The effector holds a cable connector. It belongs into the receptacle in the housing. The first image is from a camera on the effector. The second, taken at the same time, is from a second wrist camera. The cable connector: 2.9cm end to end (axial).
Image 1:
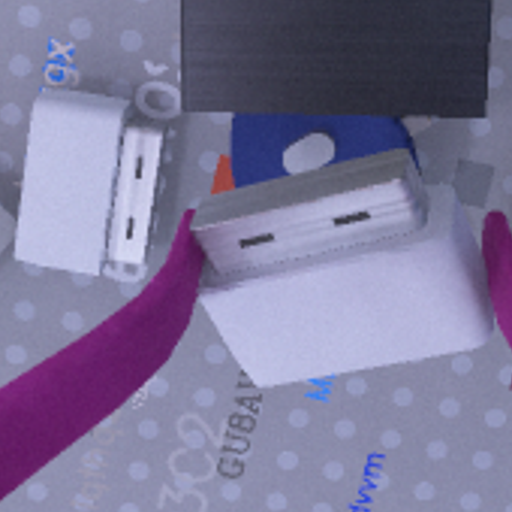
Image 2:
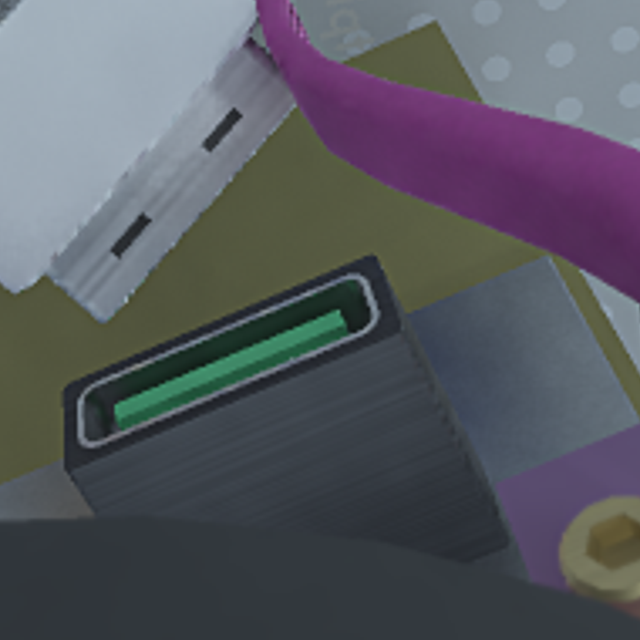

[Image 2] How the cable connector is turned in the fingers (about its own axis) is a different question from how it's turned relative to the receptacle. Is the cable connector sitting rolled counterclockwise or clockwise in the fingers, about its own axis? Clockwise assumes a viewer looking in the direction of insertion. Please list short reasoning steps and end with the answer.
Across its leading end, its midline runs from (102, 316) to (304, 83)
Square in the fingers, that would run from (103, 308) to (306, 88)
So it's rolled about 9° counterclockwise
Answer: counterclockwise
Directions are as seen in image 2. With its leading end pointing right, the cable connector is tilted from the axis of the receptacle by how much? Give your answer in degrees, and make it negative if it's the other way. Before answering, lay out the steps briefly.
Leading end at (203, 200)
20 mm back along its center line: (63, 77)
If it were straight, that would be at (122, 52)
The difference has a component of 63.3 px left
At about 9.51 px/mm, that's 63.3 / 9.51 = 6.7 mm
Its rear end leans asin(6.7 / 20) = 20° that way, so its leading end points right
Answer: 20
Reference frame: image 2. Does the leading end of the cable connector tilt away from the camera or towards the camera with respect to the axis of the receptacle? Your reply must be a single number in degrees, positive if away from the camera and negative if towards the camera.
-20
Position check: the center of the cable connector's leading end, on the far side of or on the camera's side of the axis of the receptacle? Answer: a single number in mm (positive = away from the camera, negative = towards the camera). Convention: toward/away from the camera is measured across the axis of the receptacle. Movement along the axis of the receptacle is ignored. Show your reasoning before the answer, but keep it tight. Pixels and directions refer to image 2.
Image 2: leading end at (203, 200), receptacle at (223, 359)
Image 1: leading end at (296, 188), receptacle at (334, 102)
Let g be the gap along the axis, d the offset away from image 2's camera, and s the offset to the right in image 2
s ≈ 6.5 mm
In image 2 it looks 14.8 mm out along the axis: 0.79 g + 0.62 d - 0.02 s = 14.8
In image 1 it looks 12.1 mm out along the axis: 0.97 g - 0.24 d - 0.05 s = 12.1
Solving: g = 14.3 mm, d = 5.9 mm
Answer: 5.9
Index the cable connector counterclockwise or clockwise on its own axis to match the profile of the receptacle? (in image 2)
clockwise
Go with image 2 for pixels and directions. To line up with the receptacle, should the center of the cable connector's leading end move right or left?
left
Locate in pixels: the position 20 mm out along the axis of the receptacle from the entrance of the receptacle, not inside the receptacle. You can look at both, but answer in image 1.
(331, 247)
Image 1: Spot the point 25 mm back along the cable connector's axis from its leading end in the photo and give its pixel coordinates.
(361, 317)
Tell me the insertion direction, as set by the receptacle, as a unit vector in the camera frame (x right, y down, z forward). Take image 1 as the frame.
[0.02, -0.98, -0.20]
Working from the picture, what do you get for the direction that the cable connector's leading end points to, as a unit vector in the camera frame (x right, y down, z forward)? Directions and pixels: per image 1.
[-0.37, -0.82, -0.42]
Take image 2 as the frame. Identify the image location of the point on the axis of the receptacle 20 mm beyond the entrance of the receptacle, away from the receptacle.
(142, 217)
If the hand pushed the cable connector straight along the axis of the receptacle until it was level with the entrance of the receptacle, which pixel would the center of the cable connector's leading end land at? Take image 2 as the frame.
(257, 298)
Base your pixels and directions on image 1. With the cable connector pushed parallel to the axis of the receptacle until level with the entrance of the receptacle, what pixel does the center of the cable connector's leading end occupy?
(297, 88)
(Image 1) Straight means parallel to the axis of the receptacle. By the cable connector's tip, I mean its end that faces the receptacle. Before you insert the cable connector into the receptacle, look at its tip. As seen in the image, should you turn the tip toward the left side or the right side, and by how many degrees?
The right side, 24 degrees
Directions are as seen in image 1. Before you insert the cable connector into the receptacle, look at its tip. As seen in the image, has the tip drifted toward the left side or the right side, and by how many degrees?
The left side, 24 degrees
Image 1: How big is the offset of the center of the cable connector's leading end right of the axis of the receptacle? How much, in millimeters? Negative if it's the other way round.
-4.9
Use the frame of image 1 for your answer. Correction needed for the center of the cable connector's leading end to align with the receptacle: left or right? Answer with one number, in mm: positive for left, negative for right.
-4.9
